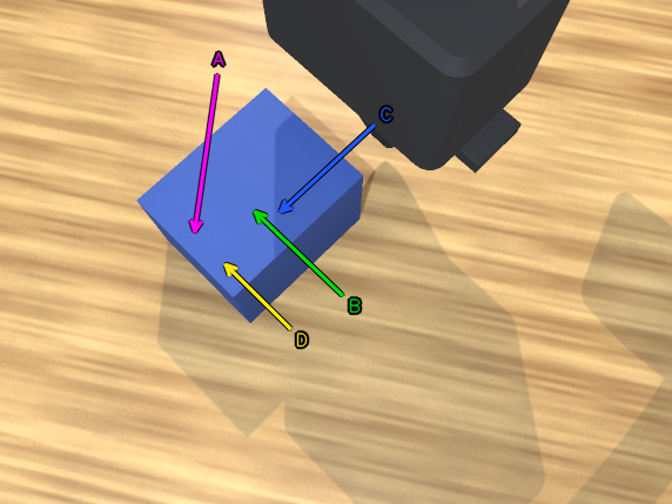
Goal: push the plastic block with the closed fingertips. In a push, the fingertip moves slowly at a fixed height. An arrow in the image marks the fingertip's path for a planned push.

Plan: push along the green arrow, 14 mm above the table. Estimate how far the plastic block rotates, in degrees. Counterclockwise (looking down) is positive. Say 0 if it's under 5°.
0
